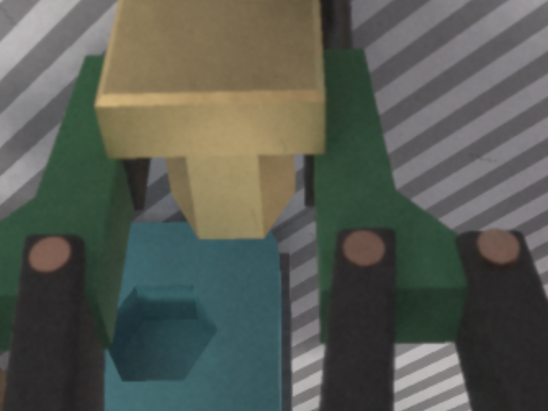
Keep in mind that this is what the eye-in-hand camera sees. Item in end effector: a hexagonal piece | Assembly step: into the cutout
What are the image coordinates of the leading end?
x=233, y=193
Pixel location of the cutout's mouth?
x=158, y=331
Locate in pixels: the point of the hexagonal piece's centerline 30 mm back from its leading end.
x=219, y=57
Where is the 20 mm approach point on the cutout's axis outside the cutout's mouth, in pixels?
x=143, y=270
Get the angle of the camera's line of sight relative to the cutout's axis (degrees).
30°
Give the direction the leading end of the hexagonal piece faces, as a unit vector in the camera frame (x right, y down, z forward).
[0.03, 0.75, 0.66]
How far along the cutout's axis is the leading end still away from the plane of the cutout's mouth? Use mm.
35 mm
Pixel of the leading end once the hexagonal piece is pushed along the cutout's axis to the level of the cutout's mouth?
x=245, y=309
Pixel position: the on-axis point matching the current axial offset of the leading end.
x=130, y=216
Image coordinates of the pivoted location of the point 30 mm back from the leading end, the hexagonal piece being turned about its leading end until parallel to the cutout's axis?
x=219, y=57
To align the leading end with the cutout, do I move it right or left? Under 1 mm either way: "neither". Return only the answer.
Left
